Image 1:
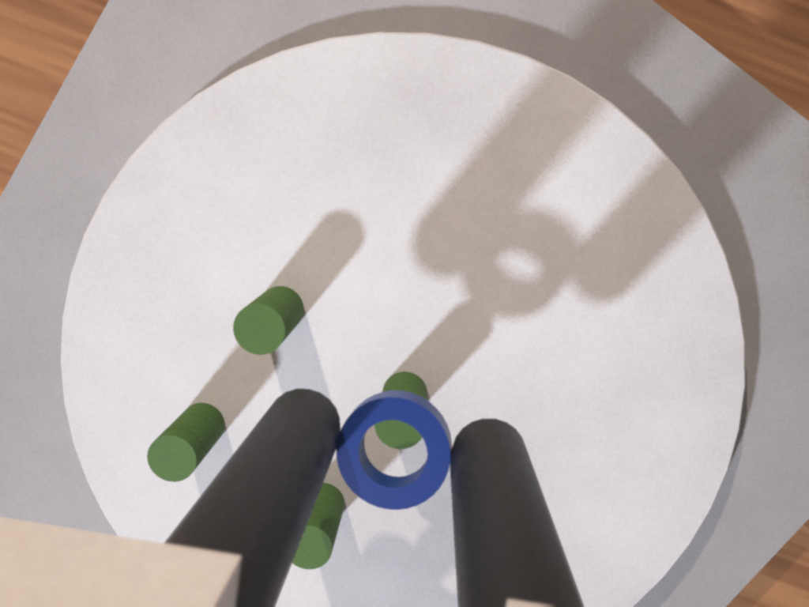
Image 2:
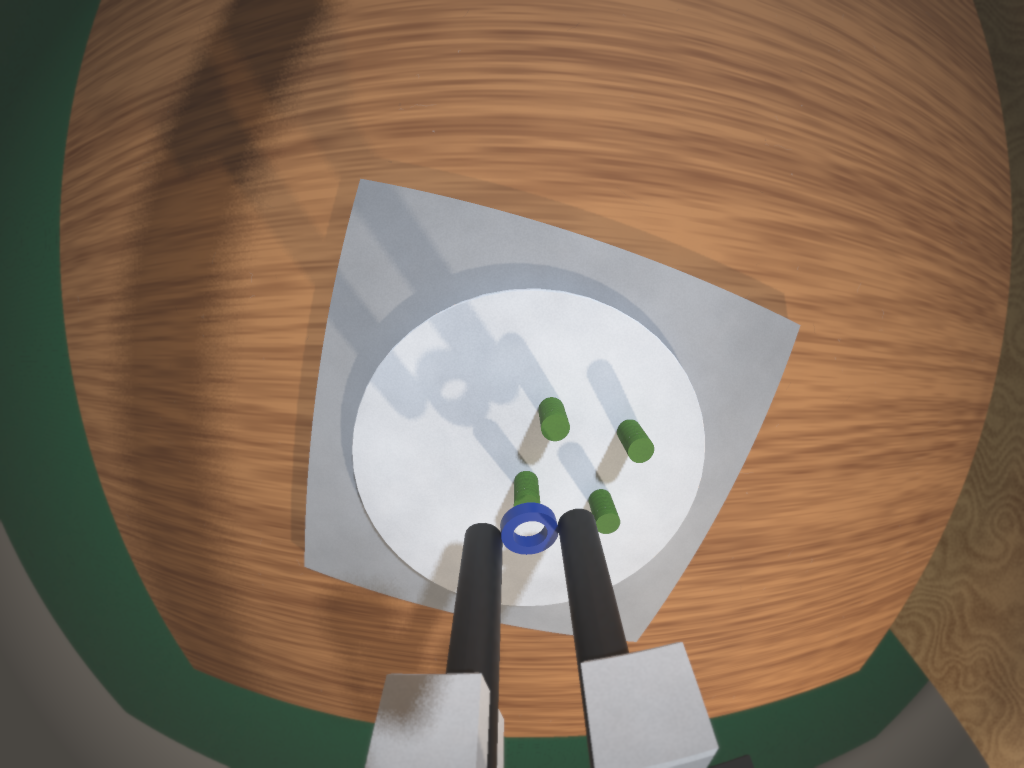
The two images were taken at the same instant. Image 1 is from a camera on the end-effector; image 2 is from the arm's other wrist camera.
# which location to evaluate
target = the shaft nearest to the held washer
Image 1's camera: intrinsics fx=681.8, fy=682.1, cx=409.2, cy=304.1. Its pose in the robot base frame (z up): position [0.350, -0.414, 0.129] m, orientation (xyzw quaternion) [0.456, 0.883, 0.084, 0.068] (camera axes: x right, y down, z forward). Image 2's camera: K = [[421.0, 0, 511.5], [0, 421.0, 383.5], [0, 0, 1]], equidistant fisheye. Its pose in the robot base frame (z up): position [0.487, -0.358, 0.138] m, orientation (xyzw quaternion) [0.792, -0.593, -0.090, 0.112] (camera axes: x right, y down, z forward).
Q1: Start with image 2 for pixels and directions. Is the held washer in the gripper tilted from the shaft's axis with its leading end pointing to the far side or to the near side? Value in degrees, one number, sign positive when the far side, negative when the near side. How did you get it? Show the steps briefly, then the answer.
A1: If it were straight, the held washer would be seen about 36° from end-on
It's seen about 41° from end-on
Its back end leans 41 - 36 = 5° to the far side, so its leading end points to the near side
So: -5
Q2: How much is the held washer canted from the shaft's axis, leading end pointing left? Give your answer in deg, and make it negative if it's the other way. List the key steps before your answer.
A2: Leading end at (528, 523)
10 mm back along its center line: (531, 541)
If it were straight, that would be at (528, 539)
The difference has a component of 2.8 px right
At about 2.81 px/mm, that's 2.8 / 2.81 = 1.0 mm
Its back end leans asin(1.0 / 10) = 6° that way, so its leading end points left
So: 6
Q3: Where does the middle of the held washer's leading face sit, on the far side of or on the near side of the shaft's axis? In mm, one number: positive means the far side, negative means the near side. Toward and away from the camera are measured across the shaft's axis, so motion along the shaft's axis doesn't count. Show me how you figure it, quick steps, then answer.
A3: Image 2: leading end at (528, 523), shaft at (527, 505)
Image 1: leading end at (397, 444), shaft at (400, 425)
Let g be the gap along the axis, d the offset away from image 2's camera, and s the offset to the right in image 2
s ≈ 0.1 mm
In image 2 it looks 6.9 mm out along the axis: 0.55 g + 0.84 d = 6.9
In image 1 it looks 3.6 mm out along the axis: 0.38 g - 0.92 d - 0.12 s = 3.6
Solving: g = 11.4 mm, d = 0.8 mm
So: 0.8
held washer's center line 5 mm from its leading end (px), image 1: (393, 452)
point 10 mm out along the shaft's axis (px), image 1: (397, 445)
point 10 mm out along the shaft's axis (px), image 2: (527, 520)
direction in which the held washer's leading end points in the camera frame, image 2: [-0.09, -0.37, 0.92]
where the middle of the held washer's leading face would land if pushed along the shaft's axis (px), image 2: (527, 507)
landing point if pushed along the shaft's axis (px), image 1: (400, 421)
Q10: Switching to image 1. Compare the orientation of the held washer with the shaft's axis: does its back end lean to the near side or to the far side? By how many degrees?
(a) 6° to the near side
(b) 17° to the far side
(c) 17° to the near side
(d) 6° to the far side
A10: a
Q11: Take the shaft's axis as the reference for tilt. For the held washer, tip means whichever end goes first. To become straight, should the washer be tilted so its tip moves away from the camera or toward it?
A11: It should be tilted so its tip moves toward the camera.
